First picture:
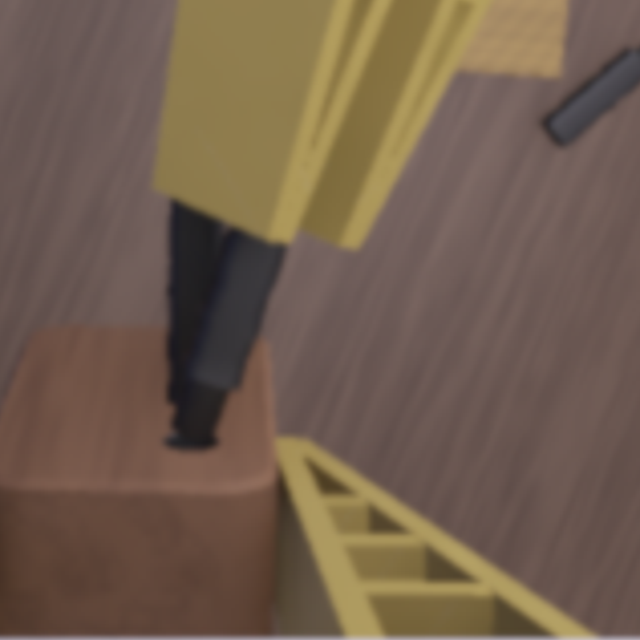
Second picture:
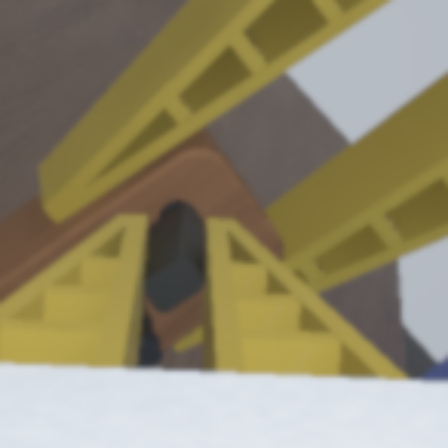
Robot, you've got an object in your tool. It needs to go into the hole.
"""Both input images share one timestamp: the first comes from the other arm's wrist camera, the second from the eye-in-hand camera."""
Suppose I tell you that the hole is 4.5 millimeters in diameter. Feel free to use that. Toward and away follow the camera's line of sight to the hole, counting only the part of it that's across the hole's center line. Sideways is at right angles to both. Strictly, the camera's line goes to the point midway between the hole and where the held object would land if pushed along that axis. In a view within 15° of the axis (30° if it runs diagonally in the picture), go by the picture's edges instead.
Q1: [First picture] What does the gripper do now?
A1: Tilt the object's rear end 17° left and 4° toward the camera, pivoting on its tip. Then guide it straight in.
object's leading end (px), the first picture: [191, 433]
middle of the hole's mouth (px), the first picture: [191, 441]
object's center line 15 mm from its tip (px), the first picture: [247, 268]
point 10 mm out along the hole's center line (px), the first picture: [192, 328]
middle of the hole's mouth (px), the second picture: [176, 216]
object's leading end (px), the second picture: [176, 218]
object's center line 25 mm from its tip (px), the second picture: [174, 274]
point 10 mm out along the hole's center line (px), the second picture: [192, 250]
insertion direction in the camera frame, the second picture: [-0.25, -0.35, 0.90]
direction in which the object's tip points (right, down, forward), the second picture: [-0.03, -0.15, 0.99]
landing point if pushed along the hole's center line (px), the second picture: [175, 216]
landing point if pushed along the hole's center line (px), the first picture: [191, 441]
